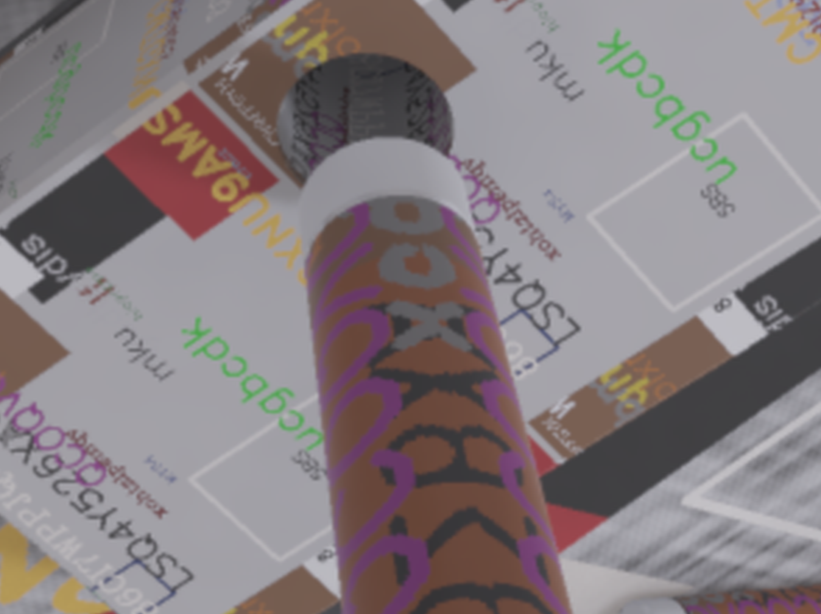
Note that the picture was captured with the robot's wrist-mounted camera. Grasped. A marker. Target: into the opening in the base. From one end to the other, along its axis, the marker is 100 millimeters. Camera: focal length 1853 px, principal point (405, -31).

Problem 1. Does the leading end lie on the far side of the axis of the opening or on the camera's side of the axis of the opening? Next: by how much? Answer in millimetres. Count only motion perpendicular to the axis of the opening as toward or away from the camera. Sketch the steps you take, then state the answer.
Leading end at (381, 203), opening at (365, 131)
Gap along the axis ≈ 7.1 mm
Pushed straight in, it lands at (380, 161)
Its miss has a component of 31.1 px away from the camera
Scale that way ≈ 9.16 px/mm
Offset = 31.1 / 9.16 = 3.4 mm
Answer: far side, 3.4 mm
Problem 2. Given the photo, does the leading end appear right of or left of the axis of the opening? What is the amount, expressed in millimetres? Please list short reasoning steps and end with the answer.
Leading end at (381, 203), opening at (365, 131)
Gap along the axis ≈ 7.1 mm
Pushed straight in, it lands at (380, 161)
Its miss has a component of 15.1 px right
Scale that way ≈ 10.67 px/mm
Offset = 15.1 / 10.67 = 1.4 mm
Answer: right, 1.4 mm
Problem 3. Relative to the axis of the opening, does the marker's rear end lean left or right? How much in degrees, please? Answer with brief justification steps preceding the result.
Leading end at (381, 203)
30 mm back along its center line: (422, 426)
If it were straight, that would be at (385, 418)
The difference has a component of 36.4 px right
At about 13.11 px/mm, that's 36.4 / 13.11 = 2.8 mm
Its rear end leans asin(2.8 / 30) = 5° that way, so its leading end points left
Answer: right, 5°
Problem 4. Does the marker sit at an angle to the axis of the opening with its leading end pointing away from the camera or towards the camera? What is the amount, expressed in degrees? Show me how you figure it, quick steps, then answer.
If it were straight, the marker would be seen about 33° from end-on
It's seen about 35° from end-on
Its rear end leans 35 - 33 = 2° away from the camera, so its leading end points towards the camera
Answer: towards, 2°
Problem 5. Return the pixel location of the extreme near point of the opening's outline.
(364, 52)
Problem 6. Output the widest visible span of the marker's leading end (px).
146 px
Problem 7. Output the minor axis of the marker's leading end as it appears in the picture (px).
120 px
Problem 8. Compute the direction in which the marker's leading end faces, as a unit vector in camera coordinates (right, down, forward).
[-0.11, -0.46, 0.88]
